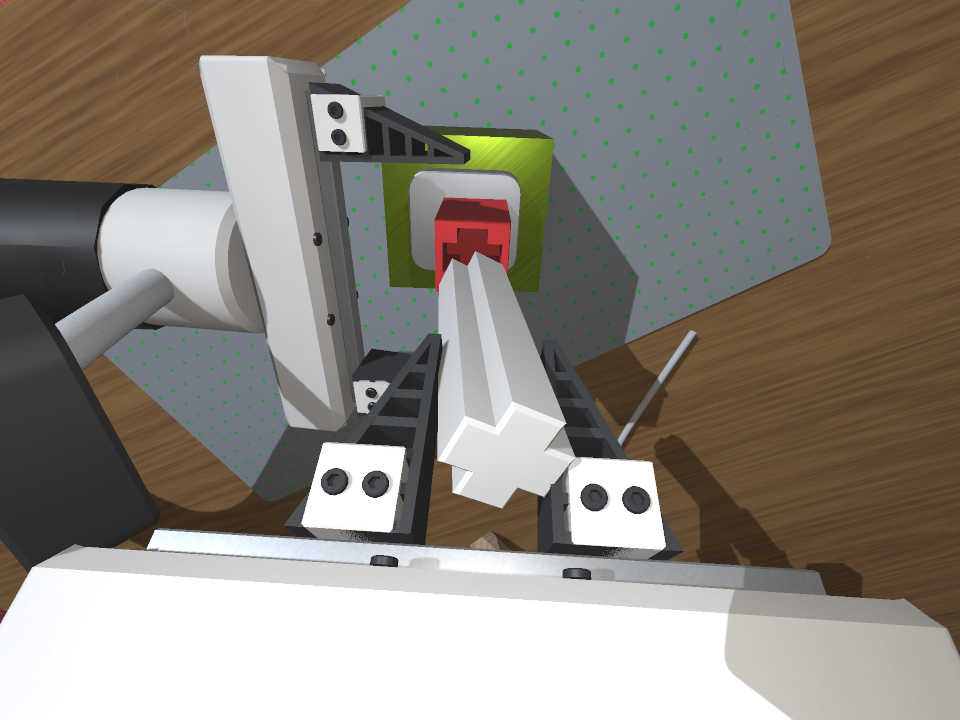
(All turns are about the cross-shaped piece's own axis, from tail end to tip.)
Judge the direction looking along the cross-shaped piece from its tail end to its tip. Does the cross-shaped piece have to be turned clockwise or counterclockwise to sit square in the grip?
counterclockwise
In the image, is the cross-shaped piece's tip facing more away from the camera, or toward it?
away
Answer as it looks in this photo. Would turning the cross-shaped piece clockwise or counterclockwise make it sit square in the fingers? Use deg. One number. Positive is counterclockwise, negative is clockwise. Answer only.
26
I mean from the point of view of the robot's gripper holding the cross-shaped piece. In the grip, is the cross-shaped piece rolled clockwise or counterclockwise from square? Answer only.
clockwise
